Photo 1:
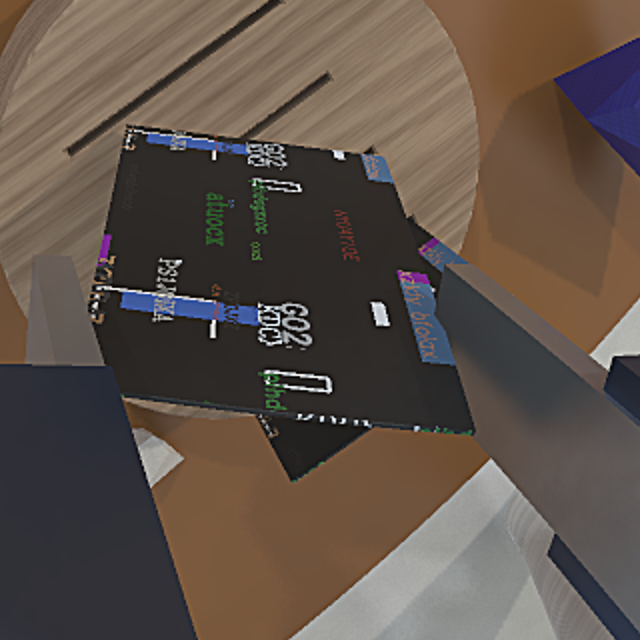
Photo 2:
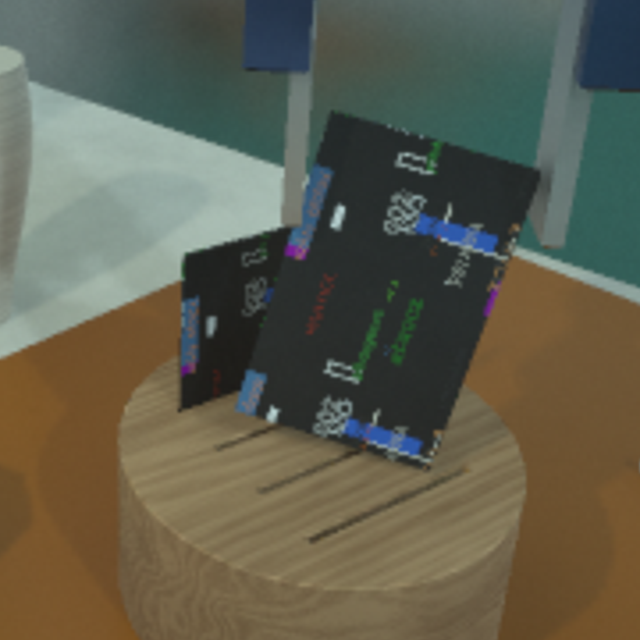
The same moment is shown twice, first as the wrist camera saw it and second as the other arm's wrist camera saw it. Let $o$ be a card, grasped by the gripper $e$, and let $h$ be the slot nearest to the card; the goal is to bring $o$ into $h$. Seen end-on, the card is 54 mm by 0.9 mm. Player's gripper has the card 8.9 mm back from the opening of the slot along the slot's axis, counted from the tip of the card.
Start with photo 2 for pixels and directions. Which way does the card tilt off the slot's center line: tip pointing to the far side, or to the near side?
Near side
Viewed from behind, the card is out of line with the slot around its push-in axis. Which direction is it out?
Clockwise
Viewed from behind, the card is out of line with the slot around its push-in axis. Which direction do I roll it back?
Counterclockwise
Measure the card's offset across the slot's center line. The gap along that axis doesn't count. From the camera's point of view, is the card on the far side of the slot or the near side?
The near side
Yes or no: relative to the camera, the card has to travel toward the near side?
No
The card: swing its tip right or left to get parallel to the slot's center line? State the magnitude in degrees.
Right, 12 degrees
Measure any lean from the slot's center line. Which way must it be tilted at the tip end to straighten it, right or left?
right
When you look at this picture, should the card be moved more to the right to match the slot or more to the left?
right
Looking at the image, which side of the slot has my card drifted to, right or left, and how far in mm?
Left, 2.9 mm
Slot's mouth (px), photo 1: (227, 152)
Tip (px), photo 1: (256, 142)
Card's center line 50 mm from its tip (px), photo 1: (268, 269)
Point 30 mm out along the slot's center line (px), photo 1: (270, 193)
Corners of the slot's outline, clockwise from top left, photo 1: (122, 223), (325, 74), (330, 82), (127, 230)
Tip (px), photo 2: (331, 440)
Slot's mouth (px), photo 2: (340, 457)
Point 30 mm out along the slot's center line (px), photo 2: (349, 365)
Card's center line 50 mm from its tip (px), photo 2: (390, 271)
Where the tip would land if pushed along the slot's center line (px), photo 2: (328, 466)
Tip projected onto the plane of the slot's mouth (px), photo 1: (244, 132)
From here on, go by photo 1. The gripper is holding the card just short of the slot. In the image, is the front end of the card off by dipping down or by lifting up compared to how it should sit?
up
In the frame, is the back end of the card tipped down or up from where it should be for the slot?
down
